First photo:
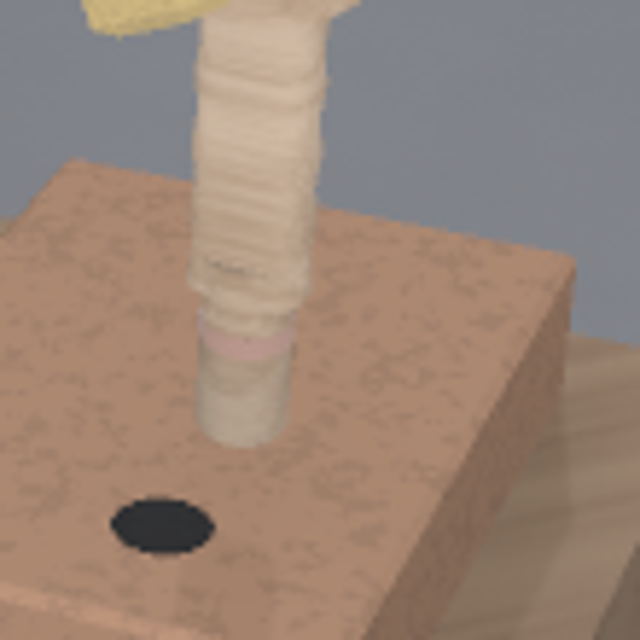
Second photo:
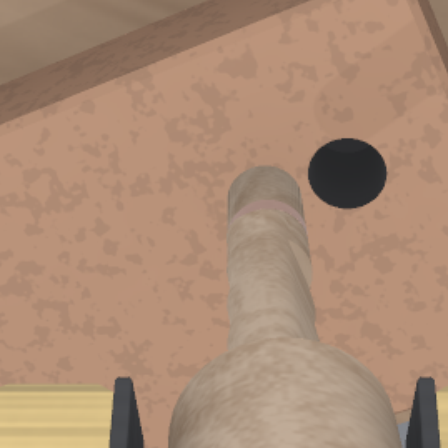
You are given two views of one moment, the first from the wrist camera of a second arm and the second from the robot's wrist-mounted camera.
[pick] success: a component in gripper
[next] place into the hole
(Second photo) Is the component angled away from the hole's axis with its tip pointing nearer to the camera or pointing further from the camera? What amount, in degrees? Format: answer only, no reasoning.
Further, 5°
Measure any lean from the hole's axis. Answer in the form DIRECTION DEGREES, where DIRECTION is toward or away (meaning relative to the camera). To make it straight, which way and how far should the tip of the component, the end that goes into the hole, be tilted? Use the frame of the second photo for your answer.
toward 5
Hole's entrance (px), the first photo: (162, 526)
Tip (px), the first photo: (241, 419)
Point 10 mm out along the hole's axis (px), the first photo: (167, 413)
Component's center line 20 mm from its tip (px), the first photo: (253, 203)
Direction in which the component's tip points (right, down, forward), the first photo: [0.06, 0.79, 0.61]
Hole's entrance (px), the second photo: (347, 173)
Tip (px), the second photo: (264, 198)
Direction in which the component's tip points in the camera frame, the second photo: [-0.04, -0.35, 0.94]
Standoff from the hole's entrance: 6 mm
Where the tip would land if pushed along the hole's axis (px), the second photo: (268, 168)
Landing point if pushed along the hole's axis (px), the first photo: (237, 490)
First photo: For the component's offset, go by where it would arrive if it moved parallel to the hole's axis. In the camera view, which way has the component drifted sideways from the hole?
To the right
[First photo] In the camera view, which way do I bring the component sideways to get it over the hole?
To the left
